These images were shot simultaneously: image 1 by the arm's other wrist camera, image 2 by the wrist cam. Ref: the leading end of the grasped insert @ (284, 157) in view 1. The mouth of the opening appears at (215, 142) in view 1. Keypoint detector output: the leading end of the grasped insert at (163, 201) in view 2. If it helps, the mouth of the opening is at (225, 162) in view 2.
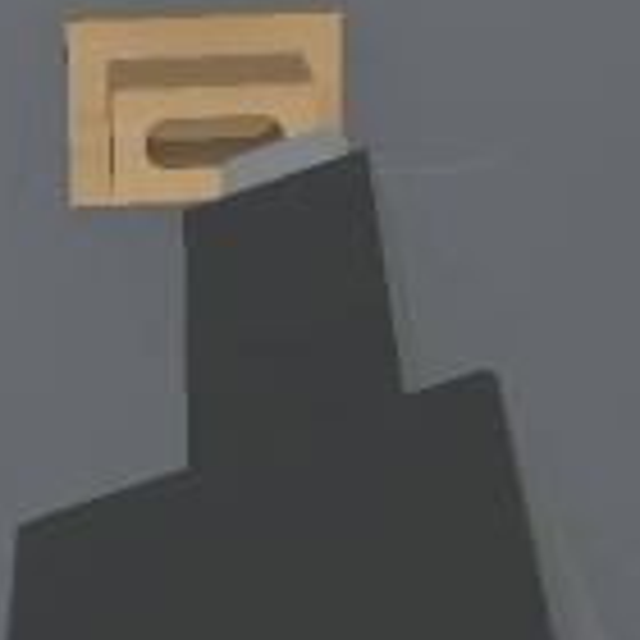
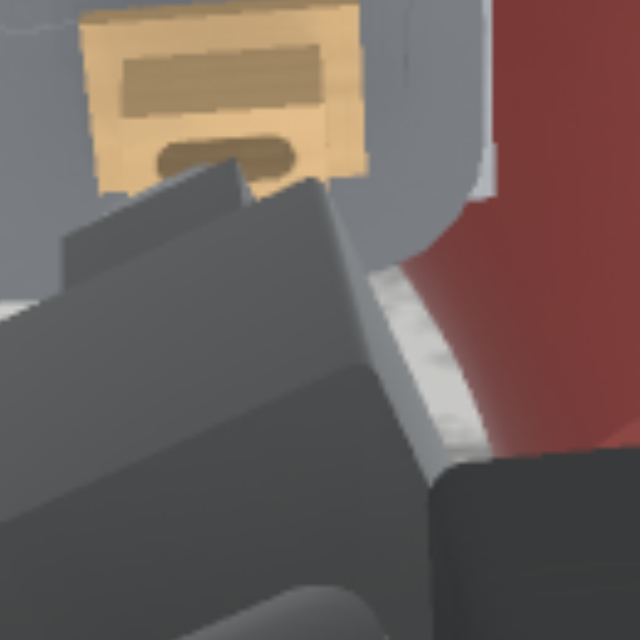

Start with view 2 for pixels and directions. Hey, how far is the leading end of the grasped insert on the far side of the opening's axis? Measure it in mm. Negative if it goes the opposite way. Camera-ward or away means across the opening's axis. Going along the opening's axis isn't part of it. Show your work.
View 2: tip at (163, 201), opening at (225, 162)
View 1: tip at (284, 157), opening at (215, 142)
Let g be the gap along the axis, d the offset away from view 2's camera, and s the offset to the right in view 2
s ≈ -3.0 mm
In view 2 it looks 1.8 mm out along the axis: 0.49 g + 0.87 d + 0.02 s = 1.8
In view 1 it looks 1.6 mm out along the axis: 0.28 g - 0.9 d - 0.34 s = 1.6
Solving: g = 3.2 mm, d = 0.3 mm
So: 0.3
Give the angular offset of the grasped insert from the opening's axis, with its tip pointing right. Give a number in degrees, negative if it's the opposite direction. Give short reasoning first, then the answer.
Tip at (163, 201)
30 mm back along its center line: (183, 424)
If it were straight, that would be at (150, 578)
The difference has a component of 31.1 px right
At about 25.18 px/mm, that's 31.1 / 25.18 = 1.2 mm
Its rear end leans asin(1.2 / 30) = 2° that way, so its tip points left
So: -2
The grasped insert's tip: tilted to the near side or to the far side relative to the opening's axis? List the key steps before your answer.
If it were straight, the grasped insert would be seen about 30° from end-on
It's seen about 17° from end-on
Its rear end leans 30 - 17 = 13° to the near side, so its tip points to the far side
So: far side
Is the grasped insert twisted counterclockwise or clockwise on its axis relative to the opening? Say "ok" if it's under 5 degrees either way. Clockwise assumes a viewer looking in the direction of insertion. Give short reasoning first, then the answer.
Across its tip, its midline runs from (105, 228) to (221, 173)
Matched to the opening, that would run from (99, 207) to (227, 195)
So it's rolled about 20° counterclockwise
So: counterclockwise
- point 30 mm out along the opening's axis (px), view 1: (280, 363)
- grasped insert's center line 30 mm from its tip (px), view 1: (321, 566)
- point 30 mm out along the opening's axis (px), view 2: (225, 525)
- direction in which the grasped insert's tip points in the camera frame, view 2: [-0.03, -0.46, 0.89]
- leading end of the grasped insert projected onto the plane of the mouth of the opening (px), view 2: (164, 167)
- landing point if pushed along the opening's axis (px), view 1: (277, 139)
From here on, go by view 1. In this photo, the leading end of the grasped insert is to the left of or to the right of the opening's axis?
right
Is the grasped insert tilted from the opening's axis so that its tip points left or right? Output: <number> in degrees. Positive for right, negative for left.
7
